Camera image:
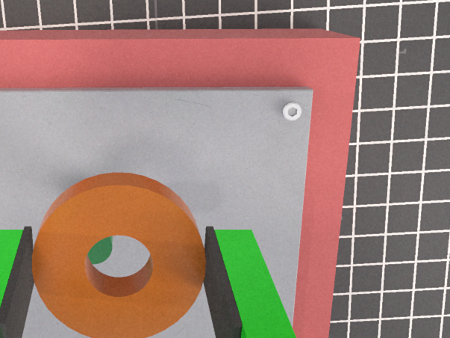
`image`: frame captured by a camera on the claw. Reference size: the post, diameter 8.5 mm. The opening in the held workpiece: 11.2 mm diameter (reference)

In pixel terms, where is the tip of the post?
x=93, y=247

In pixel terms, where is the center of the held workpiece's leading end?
x=118, y=248

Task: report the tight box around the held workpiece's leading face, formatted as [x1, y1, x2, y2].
[37, 171, 199, 319]

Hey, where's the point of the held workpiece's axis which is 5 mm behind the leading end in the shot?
x=118, y=263

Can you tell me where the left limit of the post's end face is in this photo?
x=74, y=246

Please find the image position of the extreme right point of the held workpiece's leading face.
x=199, y=252

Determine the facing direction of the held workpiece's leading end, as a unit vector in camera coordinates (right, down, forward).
[0.00, -0.24, 0.97]

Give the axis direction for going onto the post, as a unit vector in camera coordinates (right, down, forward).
[0.00, -0.24, 0.97]

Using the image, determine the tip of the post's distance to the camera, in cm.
11.7 cm

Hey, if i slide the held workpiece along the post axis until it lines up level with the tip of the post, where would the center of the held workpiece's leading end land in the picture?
x=118, y=198

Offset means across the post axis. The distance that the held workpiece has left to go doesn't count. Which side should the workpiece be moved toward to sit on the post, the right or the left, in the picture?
left

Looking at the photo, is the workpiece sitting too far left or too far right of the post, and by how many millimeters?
Too far right, 5.0 mm

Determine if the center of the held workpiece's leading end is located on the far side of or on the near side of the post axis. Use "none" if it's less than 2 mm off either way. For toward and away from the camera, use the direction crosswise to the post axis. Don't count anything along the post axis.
near side

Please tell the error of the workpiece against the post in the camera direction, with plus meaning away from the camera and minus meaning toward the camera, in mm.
-11.9 mm
